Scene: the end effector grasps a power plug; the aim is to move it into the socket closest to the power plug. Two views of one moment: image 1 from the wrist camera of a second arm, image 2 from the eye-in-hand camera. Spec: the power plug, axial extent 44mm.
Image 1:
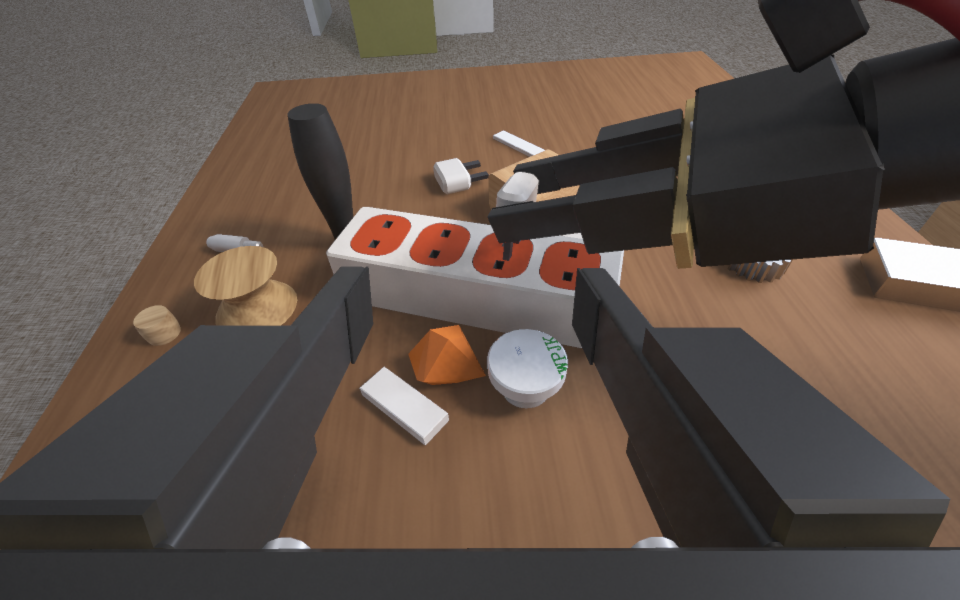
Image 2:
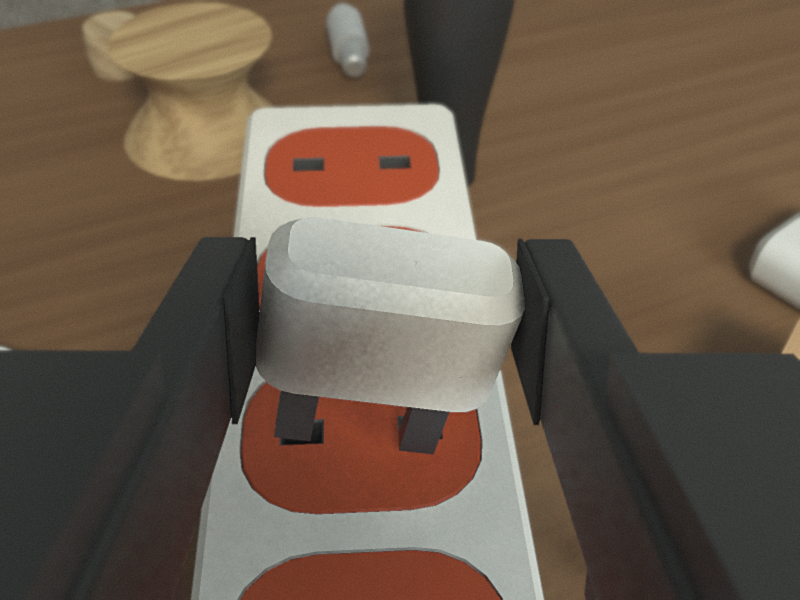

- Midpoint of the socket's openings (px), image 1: (503, 253)
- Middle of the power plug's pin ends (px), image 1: (512, 249)
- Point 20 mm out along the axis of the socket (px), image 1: (503, 228)
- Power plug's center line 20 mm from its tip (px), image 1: (515, 221)
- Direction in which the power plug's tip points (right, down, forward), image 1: [-0.05, 0.80, 0.60]
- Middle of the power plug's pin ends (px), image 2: (354, 438)
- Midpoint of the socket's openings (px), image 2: (361, 429)
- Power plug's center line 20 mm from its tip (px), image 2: (373, 365)
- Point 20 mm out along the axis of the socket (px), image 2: (359, 356)
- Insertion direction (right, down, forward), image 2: [-0.01, 0.72, 0.69]
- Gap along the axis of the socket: 5.4 mm
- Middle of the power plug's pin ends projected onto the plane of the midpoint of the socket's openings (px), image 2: (355, 456)
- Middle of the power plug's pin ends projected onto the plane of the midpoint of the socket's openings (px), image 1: (512, 256)

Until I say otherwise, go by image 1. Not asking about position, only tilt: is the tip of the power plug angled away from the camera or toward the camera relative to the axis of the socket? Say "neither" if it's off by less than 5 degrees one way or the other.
Toward

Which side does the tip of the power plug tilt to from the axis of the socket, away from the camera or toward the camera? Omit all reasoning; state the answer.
Toward

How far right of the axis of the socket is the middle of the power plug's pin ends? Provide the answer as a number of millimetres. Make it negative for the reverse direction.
+5.6

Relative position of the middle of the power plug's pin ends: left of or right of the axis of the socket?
Right

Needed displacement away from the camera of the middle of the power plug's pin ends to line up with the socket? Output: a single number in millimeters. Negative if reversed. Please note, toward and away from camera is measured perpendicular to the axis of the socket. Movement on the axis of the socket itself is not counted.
+2.7

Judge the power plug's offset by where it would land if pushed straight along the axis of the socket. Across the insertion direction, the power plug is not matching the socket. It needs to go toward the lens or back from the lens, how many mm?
Back from the lens, 2.7 mm.

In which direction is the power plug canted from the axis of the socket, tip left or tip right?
Left

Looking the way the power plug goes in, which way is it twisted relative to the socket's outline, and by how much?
Clockwise, 3°

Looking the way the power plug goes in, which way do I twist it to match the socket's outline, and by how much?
Counterclockwise, 3°
